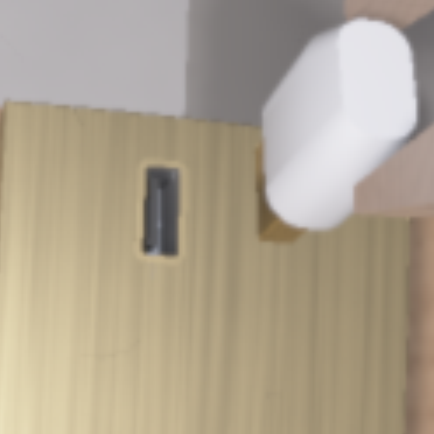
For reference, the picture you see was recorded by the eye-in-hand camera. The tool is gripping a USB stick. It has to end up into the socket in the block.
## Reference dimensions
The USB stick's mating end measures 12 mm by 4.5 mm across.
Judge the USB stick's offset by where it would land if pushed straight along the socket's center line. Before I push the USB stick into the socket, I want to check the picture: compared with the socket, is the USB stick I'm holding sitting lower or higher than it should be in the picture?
lower

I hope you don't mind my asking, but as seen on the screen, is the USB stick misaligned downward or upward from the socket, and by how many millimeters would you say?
Downward, 2.1 mm

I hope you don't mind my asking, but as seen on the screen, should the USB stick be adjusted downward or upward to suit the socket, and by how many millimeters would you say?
Upward, 2.1 mm

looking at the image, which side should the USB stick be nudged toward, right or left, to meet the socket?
left

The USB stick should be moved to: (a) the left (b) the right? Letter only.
a

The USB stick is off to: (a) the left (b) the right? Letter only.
b

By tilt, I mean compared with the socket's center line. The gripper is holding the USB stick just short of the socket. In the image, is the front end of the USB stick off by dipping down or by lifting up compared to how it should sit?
down

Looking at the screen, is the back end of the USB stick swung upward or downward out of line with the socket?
upward
